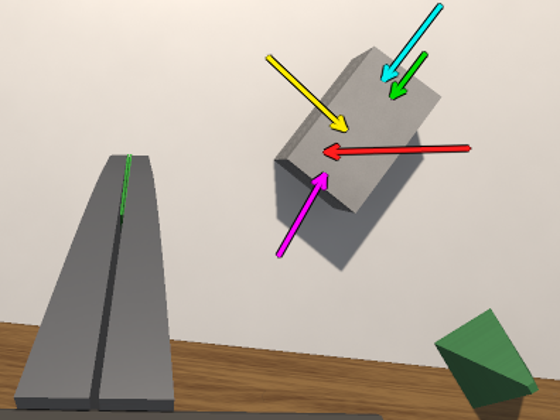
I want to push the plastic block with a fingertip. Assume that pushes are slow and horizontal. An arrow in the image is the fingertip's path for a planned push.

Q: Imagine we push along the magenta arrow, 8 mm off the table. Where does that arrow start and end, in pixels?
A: From (279, 255) to (324, 175)

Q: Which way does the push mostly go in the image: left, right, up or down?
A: up

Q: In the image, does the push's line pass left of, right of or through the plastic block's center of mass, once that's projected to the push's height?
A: Through it

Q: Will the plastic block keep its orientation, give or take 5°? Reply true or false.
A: true
